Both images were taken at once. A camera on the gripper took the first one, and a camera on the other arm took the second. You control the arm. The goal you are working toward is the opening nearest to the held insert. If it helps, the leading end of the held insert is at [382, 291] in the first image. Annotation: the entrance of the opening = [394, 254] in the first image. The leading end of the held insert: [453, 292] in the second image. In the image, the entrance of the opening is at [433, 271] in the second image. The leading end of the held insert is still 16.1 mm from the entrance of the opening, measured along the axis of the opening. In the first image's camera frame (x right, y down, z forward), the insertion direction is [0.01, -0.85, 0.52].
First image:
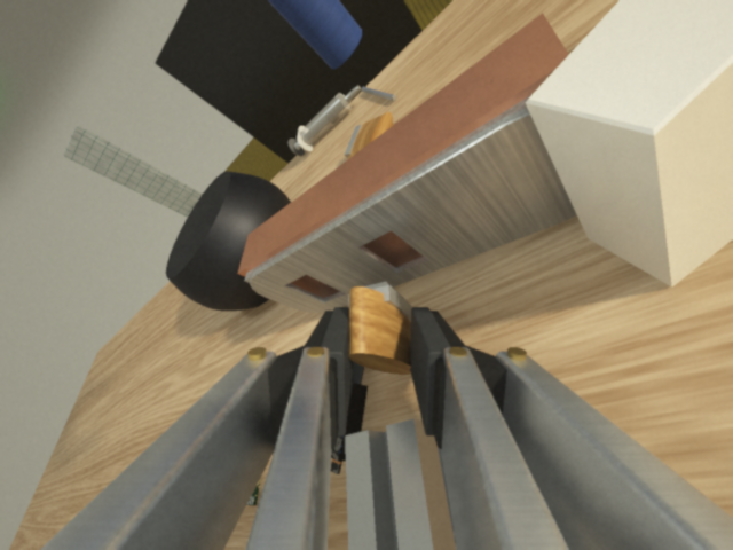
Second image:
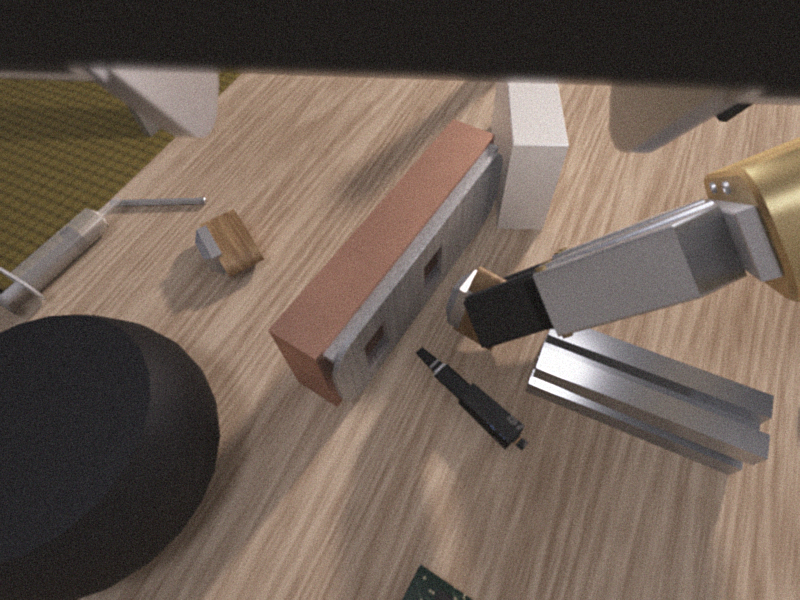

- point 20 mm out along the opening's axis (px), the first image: [395, 295]
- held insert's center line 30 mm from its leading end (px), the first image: [385, 364]
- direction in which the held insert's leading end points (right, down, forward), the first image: [-0.02, -0.89, 0.46]
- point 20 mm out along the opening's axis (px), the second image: [466, 287]
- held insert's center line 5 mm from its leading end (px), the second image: [462, 297]
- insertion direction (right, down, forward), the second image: [-0.84, -0.44, 0.32]
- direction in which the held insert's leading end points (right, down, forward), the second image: [-0.83, -0.49, 0.26]
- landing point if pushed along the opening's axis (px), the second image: [426, 279]
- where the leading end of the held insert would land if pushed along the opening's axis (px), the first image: [382, 258]
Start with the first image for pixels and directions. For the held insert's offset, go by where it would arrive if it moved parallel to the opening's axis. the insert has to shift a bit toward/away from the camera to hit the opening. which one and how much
toward, 4 mm
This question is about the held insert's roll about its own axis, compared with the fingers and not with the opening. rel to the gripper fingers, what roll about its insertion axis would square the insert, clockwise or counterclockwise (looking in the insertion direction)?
clockwise
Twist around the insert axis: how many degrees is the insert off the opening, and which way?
14°, clockwise
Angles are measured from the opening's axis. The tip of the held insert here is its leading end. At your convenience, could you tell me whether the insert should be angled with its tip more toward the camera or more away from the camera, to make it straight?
Away
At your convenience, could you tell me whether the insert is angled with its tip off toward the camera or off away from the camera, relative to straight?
Toward
